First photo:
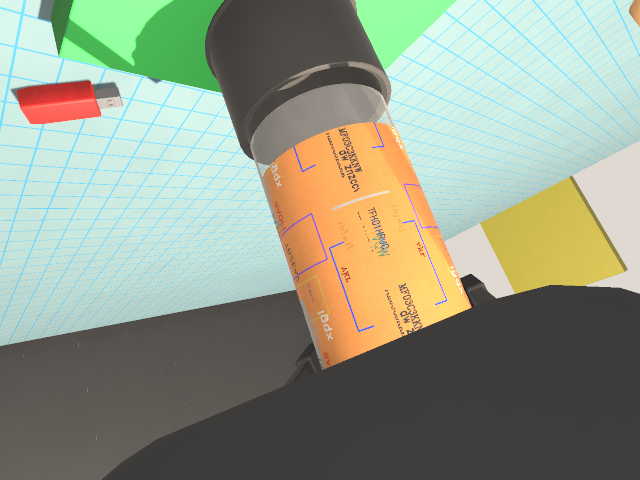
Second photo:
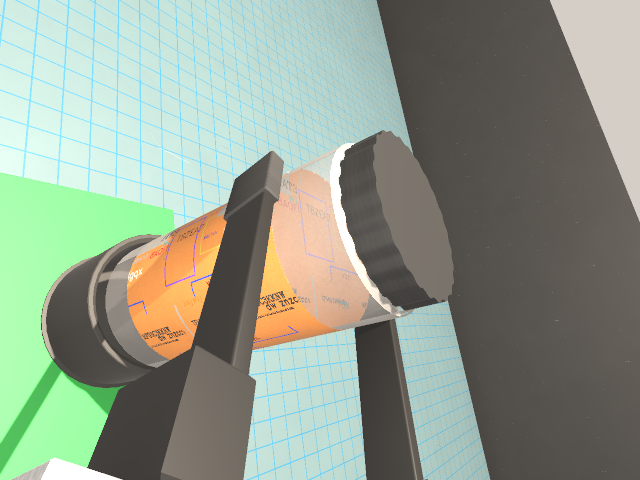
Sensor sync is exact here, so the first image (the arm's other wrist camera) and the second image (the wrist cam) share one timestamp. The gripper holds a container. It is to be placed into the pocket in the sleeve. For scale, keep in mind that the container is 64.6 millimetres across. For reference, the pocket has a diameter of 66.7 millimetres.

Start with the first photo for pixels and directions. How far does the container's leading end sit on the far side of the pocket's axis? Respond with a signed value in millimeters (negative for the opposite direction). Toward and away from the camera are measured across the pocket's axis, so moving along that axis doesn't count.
-3
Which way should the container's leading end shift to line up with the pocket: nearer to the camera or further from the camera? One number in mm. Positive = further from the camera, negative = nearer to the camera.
3
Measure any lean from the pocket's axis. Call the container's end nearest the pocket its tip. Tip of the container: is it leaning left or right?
Right.
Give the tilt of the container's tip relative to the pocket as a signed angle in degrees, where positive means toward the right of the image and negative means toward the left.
+2°
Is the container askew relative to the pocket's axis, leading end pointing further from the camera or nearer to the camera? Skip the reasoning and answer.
Nearer
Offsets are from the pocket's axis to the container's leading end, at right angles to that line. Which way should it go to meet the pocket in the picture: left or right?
Right
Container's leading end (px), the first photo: (317, 127)
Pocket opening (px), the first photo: (317, 122)
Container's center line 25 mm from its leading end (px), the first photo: (335, 175)
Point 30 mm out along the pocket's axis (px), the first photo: (339, 177)
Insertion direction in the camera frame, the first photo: [-0.34, -0.90, 0.27]
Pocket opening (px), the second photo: (162, 301)
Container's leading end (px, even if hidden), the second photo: (165, 304)
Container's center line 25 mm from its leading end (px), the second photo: (196, 293)
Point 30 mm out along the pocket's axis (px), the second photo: (196, 288)
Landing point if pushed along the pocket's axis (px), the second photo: (160, 306)
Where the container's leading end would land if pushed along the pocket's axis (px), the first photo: (314, 120)
